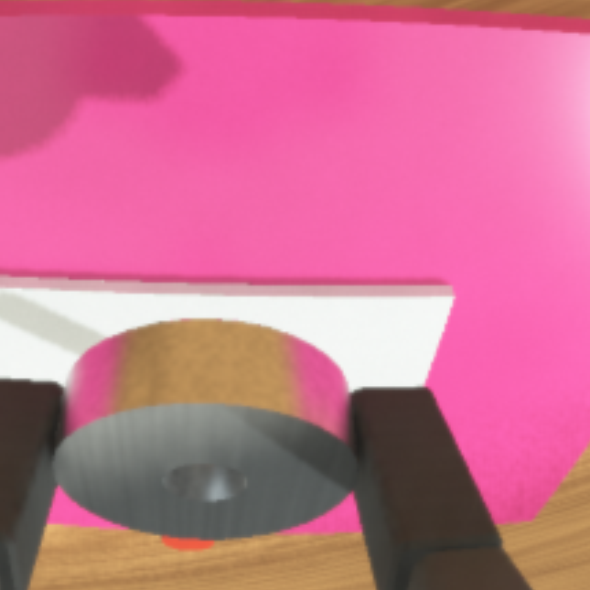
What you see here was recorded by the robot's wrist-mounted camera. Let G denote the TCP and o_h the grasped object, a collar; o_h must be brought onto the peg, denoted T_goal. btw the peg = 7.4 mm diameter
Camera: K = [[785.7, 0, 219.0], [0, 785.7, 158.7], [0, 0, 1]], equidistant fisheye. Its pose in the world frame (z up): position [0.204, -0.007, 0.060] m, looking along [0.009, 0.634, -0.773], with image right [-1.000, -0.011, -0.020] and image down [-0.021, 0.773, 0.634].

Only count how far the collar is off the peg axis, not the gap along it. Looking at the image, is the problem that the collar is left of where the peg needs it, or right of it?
It's right of it.

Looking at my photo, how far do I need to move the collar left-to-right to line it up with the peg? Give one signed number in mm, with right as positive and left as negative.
-2 mm

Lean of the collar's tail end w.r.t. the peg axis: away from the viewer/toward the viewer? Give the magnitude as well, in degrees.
0°

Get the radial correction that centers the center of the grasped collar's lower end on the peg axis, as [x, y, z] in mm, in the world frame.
[2.7, 37.9, 0.0]

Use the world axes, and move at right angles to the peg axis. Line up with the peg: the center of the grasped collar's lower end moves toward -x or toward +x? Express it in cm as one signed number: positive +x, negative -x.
0.3

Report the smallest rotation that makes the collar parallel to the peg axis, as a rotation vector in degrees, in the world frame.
[0, 1, 0]

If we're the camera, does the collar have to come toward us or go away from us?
away from us

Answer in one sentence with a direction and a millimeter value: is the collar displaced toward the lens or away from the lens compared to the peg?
It is displaced 38 mm toward the lens.

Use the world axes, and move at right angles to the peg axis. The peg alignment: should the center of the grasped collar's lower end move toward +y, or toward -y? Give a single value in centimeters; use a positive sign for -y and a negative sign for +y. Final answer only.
-3.8

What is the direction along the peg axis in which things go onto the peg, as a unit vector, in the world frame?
[0.00, 0.00, -1.00]
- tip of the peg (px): [188, 541]
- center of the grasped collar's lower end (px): [206, 404]
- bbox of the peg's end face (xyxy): [162, 531, 213, 550]
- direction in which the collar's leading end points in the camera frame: [0.01, -0.64, 0.77]
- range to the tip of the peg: 11.6 cm
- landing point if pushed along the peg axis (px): [206, 401]
